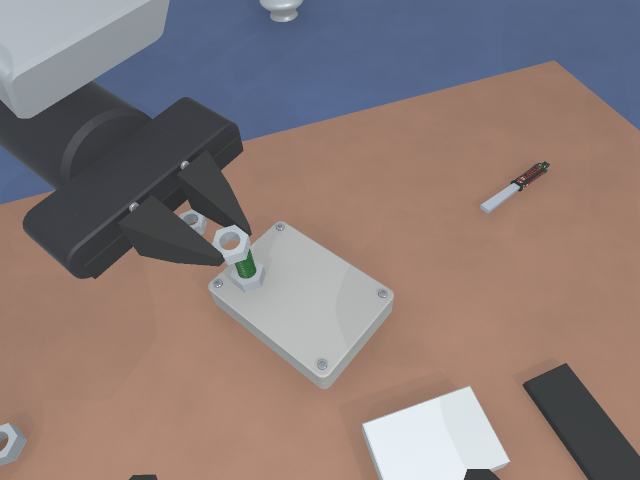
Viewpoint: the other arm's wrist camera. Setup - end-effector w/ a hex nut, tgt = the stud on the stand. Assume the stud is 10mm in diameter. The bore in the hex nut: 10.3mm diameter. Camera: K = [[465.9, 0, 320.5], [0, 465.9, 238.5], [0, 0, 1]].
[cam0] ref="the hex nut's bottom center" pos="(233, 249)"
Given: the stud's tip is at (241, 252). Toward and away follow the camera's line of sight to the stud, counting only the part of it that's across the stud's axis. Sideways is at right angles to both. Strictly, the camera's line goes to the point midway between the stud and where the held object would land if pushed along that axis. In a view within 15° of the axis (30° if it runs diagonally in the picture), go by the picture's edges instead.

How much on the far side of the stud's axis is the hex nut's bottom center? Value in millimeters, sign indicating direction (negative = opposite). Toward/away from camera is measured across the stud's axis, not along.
-2
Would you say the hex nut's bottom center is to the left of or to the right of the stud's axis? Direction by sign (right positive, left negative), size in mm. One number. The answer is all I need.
-3
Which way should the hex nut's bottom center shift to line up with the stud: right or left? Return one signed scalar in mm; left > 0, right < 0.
-3
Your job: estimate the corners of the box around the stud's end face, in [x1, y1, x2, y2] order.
[232, 245, 250, 260]
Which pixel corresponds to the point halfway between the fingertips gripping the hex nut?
(235, 246)
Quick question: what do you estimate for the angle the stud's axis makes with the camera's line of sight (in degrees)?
38°
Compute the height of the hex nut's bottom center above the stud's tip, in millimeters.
7 mm
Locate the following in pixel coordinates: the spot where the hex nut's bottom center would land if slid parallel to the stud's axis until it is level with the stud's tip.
(235, 257)
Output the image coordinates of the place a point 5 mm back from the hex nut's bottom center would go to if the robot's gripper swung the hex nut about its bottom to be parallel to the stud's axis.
(231, 243)
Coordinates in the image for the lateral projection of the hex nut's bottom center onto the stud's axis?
(238, 244)
